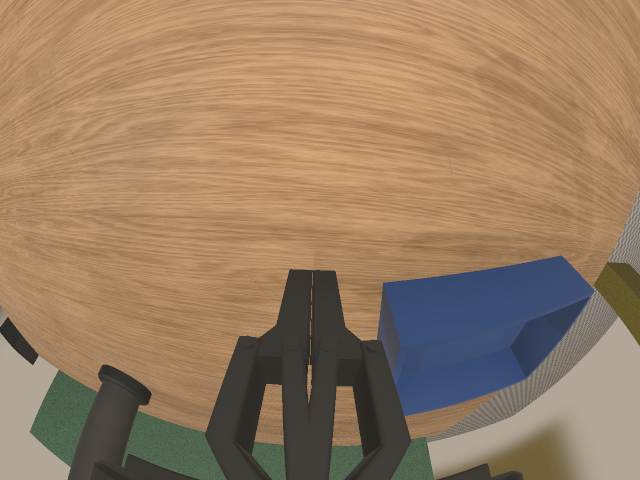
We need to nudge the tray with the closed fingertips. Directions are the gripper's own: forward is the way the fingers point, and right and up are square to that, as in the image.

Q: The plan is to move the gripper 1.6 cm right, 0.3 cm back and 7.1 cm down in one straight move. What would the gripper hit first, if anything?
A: Nothing

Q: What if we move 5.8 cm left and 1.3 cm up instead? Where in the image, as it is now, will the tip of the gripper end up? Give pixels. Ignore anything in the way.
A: (194, 261)

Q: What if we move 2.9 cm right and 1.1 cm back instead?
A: (374, 305)

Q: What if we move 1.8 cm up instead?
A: (312, 257)

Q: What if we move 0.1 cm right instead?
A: (313, 288)
